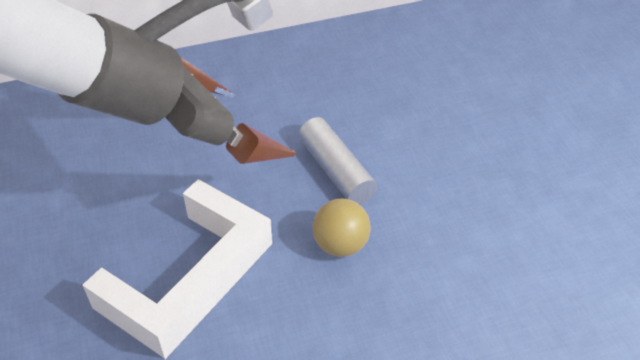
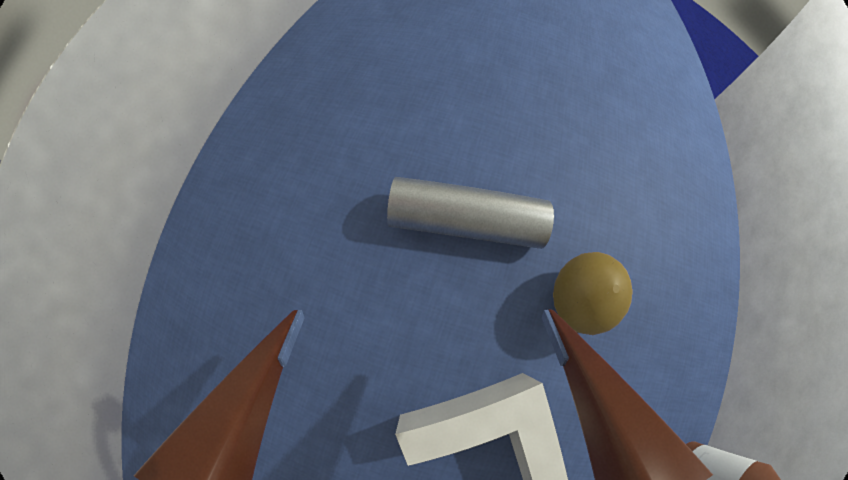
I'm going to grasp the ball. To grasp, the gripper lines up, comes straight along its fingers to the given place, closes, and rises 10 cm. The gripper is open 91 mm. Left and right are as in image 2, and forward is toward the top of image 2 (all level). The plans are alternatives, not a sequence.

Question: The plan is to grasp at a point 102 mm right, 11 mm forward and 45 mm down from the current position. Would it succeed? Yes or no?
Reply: Yes

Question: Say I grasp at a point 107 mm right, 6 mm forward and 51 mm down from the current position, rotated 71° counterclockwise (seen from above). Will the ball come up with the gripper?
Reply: Yes.

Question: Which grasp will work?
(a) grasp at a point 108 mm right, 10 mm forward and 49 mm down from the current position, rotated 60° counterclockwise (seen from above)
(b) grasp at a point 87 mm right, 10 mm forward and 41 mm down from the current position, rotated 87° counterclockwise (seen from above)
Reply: (a)

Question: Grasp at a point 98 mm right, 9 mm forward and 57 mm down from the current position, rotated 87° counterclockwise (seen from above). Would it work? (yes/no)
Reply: yes

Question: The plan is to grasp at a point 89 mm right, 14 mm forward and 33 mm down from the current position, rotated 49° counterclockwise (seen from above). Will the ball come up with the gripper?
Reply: No.

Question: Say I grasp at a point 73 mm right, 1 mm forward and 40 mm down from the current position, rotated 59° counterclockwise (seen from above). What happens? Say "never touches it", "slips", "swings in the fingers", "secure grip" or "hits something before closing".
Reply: slips

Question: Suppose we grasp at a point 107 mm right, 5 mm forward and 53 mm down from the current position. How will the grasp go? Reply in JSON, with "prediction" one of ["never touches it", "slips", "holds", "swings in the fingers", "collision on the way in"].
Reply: {"prediction": "holds"}

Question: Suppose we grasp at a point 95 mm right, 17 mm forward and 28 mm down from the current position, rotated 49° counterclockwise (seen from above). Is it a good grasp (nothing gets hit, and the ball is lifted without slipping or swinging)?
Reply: No.

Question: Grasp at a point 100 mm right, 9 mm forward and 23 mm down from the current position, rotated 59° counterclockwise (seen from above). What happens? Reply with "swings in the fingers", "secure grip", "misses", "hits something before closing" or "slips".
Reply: misses
